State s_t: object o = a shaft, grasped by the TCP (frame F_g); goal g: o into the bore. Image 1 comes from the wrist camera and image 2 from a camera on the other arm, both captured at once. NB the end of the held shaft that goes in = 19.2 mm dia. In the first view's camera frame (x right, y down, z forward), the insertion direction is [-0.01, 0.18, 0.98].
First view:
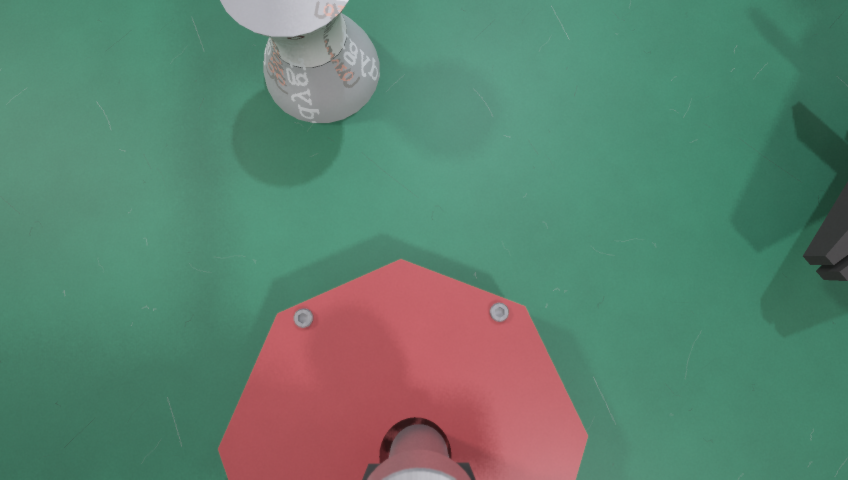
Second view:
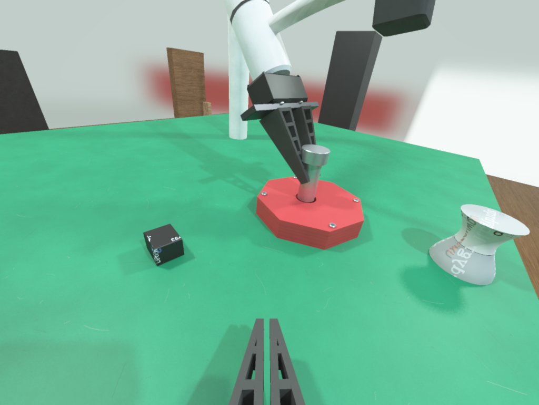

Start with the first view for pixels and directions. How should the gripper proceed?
It's lined up and straight, so slide it straight in.
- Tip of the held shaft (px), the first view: [418, 455]
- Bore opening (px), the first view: [415, 455]
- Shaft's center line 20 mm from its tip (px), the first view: [418, 477]
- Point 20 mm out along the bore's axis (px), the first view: [414, 477]
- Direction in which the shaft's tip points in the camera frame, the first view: [-0.01, 0.18, 0.98]
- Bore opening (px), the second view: [306, 197]
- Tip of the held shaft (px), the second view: [305, 197]
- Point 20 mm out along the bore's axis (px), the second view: [309, 181]
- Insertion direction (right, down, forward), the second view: [-0.10, 0.86, 0.51]
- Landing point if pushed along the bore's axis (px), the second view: [305, 197]
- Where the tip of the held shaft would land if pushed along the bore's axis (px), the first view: [418, 454]
